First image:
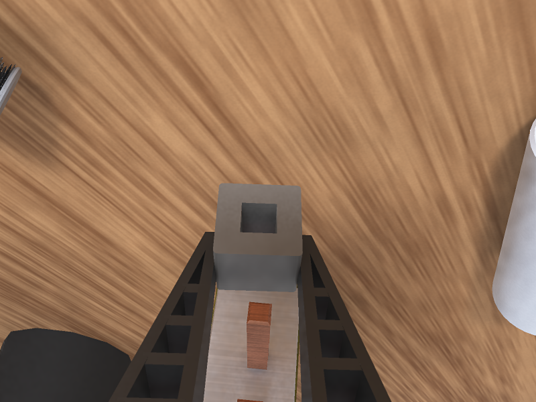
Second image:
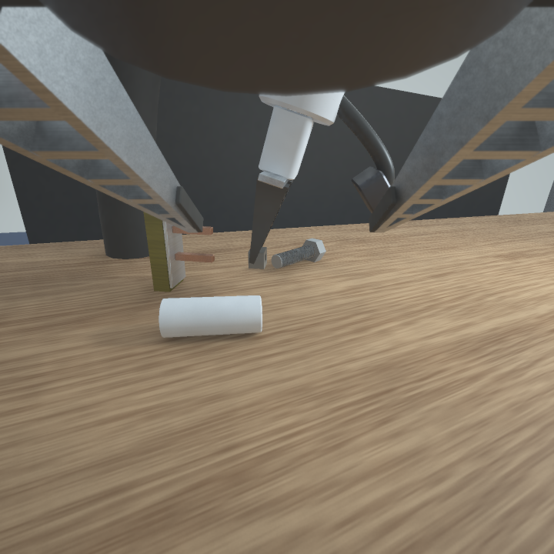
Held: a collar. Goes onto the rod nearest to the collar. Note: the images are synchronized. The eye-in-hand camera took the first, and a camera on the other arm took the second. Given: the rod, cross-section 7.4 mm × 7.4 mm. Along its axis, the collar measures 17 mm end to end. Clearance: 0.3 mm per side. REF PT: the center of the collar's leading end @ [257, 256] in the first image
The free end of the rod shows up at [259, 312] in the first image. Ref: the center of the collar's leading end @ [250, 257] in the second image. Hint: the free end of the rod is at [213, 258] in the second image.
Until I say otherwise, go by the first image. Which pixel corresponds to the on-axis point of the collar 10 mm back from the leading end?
[258, 234]
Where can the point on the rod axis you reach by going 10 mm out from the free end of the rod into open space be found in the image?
[259, 298]
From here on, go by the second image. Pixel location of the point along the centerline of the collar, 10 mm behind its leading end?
[259, 257]
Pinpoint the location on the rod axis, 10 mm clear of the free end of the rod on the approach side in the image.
[222, 258]
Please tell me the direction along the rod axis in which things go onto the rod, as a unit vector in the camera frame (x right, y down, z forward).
[-1.00, -0.06, 0.08]
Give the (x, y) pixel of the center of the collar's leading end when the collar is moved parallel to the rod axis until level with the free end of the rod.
[213, 254]
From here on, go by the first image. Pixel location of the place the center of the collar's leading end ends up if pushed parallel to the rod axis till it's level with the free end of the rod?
[256, 323]
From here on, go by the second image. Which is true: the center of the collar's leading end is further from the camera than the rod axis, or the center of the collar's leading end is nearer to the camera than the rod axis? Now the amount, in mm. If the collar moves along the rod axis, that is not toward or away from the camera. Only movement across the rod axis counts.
0.6 mm nearer
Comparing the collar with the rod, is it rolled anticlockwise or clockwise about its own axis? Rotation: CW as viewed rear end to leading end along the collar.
Anticlockwise
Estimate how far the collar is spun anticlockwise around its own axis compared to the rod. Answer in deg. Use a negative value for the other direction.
4
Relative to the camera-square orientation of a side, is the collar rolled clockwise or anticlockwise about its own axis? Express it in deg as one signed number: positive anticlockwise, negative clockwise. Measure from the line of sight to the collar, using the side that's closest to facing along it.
22
